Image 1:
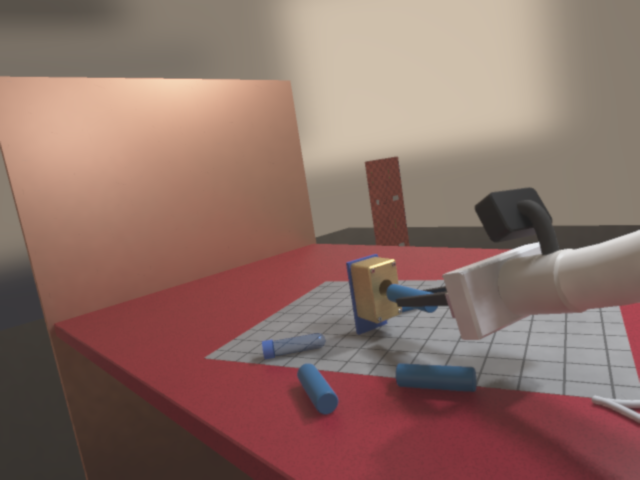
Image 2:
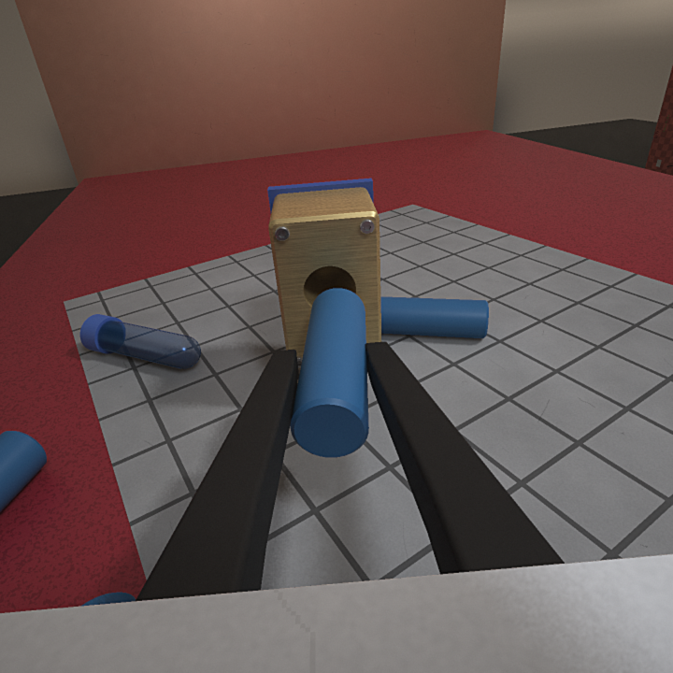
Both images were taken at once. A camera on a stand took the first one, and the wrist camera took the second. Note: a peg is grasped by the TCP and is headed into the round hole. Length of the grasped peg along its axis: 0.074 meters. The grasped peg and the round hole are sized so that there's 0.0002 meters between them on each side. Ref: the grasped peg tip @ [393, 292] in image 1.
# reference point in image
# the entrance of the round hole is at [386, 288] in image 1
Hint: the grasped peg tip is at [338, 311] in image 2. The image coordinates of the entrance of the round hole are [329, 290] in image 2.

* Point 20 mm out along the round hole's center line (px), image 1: [396, 290]
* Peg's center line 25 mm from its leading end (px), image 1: [405, 296]
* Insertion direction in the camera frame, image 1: [-0.51, -0.05, 0.86]
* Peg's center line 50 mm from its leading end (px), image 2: [333, 381]
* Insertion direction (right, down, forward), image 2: [-0.05, -0.51, 0.86]
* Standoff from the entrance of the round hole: 0.0101 m
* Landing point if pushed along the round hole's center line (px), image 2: [336, 300]
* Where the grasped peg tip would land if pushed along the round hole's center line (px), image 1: [388, 291]
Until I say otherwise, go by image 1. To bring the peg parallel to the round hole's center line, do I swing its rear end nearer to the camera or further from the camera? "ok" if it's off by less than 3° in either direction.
Further
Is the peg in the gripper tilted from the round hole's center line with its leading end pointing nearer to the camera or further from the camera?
Further
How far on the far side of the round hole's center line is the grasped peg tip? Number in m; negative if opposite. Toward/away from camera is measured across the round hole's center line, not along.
0.0048
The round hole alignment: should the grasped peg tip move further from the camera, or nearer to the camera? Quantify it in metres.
Nearer, 0.0048 m
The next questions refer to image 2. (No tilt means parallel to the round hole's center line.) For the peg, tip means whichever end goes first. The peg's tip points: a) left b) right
b
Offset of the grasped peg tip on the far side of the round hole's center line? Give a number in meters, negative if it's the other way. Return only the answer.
0.0052
